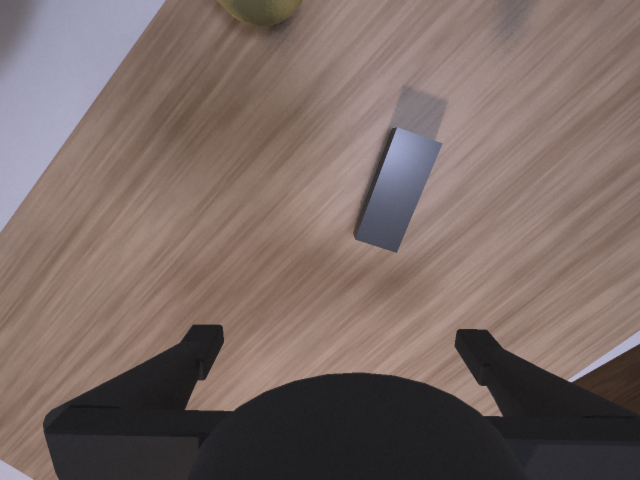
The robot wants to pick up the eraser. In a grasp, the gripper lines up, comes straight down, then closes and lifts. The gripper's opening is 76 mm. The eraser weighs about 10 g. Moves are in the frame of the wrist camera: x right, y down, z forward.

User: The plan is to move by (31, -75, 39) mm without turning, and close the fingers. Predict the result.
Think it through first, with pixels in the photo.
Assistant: Open fingertips: (317, 141) and (488, 143)
Their height above the table: 6 mm
Way in: clear.
The fingers overlap it by 6 mm from their tips.
Width at the pads: 21 mm
Once gripped, the pads press on it about 5° from head-on.
Weight: about 10 g
Center of mass: (394, 191), 23 mm horizontally from the middle of where it's gripped
The pads can hold that.
Answer: It's held firmly, and lifts cleanly.

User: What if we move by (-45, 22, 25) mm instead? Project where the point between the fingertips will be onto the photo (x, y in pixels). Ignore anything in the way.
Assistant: (224, 372)

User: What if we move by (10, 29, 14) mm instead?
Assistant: (364, 402)

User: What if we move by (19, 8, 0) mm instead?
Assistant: (396, 360)

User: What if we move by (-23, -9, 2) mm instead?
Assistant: (270, 308)
